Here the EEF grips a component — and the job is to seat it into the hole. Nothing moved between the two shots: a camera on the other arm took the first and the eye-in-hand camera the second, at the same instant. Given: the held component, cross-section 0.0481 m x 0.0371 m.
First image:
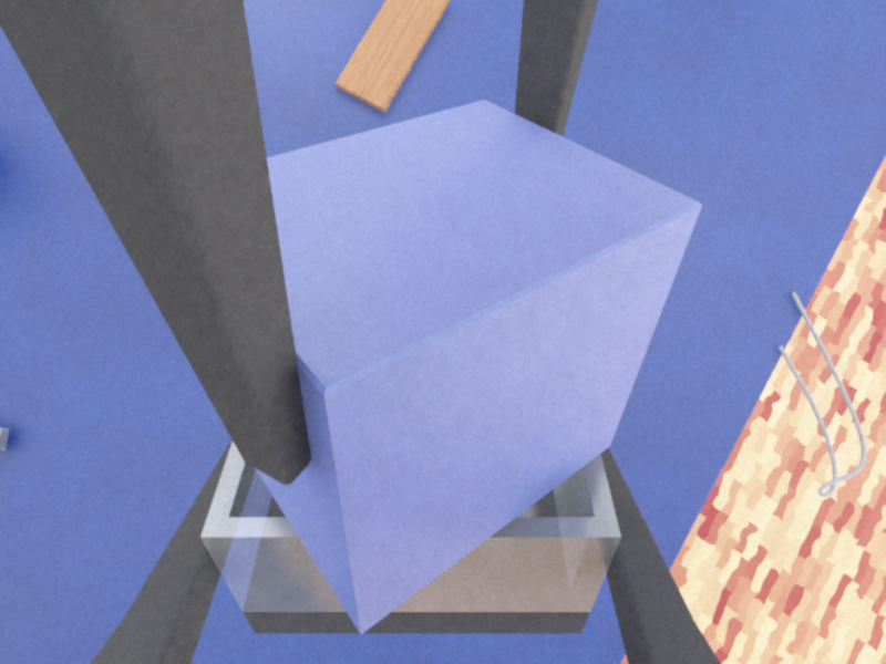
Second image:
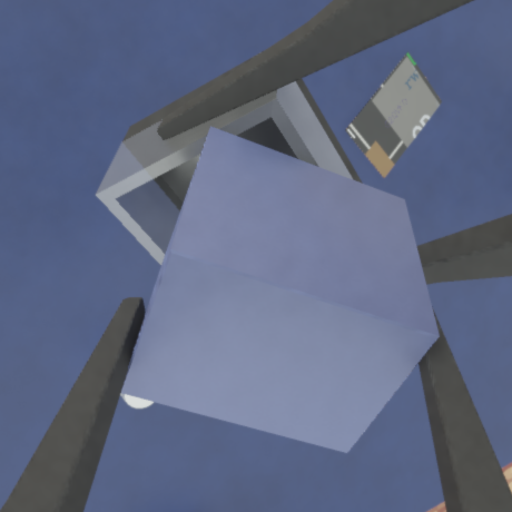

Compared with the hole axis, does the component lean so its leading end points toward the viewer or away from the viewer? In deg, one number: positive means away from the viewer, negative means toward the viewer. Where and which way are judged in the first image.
0.2

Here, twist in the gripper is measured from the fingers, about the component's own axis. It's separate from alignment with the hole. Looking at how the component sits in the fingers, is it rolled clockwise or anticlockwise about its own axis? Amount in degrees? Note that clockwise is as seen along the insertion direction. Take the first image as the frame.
21.9° clockwise

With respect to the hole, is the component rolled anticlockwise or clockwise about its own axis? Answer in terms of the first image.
Anticlockwise

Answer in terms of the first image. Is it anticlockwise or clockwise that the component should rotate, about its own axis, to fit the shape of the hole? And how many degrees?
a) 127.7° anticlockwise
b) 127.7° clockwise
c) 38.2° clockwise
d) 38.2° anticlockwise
c

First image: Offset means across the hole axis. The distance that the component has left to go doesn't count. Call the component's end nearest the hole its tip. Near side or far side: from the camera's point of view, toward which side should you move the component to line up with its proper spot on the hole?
Far side

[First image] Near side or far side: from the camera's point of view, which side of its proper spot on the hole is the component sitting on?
Near side

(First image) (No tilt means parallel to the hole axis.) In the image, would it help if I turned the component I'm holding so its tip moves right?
Yes

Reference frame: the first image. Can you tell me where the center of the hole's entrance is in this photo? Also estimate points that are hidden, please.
[416, 405]

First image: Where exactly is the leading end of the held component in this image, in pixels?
[425, 445]

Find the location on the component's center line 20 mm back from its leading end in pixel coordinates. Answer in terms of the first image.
[427, 358]

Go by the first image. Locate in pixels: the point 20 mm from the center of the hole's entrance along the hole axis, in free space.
[412, 320]

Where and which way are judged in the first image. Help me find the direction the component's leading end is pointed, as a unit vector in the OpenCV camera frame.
[-0.04, 0.74, 0.67]

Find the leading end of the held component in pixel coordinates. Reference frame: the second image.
[281, 224]

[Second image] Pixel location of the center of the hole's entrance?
[252, 242]

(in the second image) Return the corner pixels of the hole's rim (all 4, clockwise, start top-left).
[114, 198], [271, 117], [376, 280], [238, 335]

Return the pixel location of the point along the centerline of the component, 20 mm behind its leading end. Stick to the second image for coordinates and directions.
[277, 277]

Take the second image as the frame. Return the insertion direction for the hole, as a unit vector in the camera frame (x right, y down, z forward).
[0.00, -0.61, 0.80]

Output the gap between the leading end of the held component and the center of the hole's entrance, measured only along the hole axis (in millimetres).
1.2

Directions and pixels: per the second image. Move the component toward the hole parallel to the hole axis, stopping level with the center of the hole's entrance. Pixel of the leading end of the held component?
[281, 222]

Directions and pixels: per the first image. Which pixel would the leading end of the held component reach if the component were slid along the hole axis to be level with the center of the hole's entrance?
[425, 449]
